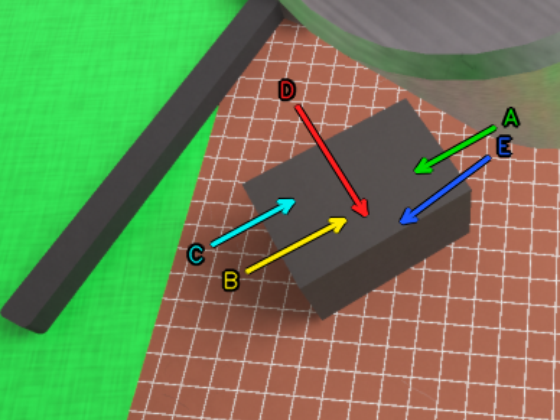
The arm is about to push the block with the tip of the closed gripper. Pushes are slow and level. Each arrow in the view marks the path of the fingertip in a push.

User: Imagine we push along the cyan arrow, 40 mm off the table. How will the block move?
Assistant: It slides, and turns clockwise by about 10° (seen from above).
